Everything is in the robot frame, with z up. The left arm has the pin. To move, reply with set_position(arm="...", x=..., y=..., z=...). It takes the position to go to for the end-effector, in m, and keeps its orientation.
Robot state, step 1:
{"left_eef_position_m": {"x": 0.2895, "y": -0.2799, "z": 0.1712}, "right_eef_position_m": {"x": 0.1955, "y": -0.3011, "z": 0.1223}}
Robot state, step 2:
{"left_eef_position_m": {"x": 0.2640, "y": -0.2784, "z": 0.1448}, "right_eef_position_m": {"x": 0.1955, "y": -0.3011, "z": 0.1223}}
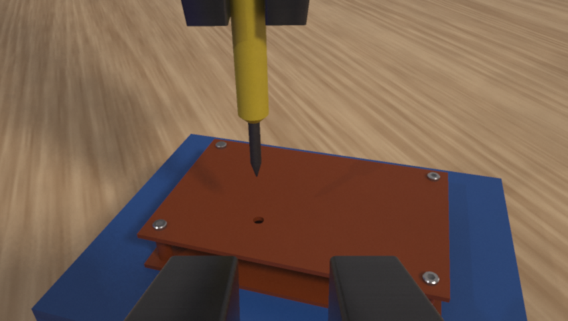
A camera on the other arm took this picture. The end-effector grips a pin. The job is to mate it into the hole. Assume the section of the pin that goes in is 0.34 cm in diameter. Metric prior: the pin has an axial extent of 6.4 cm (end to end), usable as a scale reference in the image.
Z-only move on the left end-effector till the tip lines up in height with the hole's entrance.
set_position(arm="left", x=0.2640, y=-0.2784, z=0.1226)
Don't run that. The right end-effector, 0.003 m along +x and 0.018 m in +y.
set_position(arm="right", x=0.1985, y=-0.2831, z=0.1223)
